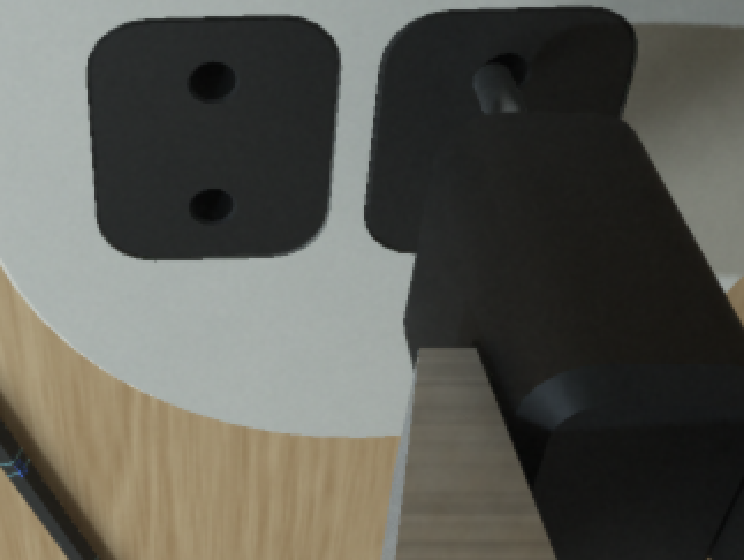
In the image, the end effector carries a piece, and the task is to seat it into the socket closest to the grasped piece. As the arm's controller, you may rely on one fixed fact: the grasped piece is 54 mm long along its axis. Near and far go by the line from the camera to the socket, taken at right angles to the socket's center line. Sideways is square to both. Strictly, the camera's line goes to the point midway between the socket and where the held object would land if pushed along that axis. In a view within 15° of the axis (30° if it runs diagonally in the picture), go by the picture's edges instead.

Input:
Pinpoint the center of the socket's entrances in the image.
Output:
[493, 139]

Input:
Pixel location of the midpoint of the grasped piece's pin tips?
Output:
[476, 141]

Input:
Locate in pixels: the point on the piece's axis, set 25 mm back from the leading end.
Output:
[530, 285]

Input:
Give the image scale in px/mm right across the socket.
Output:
8.6

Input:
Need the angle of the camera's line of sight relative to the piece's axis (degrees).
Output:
40

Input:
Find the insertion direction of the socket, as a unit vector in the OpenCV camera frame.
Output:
[0.00, -0.60, 0.80]

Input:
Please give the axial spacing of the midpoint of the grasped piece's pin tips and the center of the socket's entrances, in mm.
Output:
0.2

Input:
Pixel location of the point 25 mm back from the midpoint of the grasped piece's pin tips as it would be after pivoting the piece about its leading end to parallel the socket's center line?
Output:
[531, 285]

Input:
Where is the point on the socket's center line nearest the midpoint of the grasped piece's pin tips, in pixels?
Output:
[494, 140]

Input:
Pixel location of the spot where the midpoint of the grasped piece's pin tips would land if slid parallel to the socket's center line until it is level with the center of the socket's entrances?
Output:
[476, 140]

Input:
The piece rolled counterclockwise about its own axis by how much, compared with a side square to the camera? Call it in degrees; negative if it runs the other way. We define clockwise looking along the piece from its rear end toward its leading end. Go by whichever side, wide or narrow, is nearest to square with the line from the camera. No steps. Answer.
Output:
-25

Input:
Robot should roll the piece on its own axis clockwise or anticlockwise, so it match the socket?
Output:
anticlockwise

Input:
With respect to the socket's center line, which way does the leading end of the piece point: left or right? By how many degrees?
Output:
0 degrees
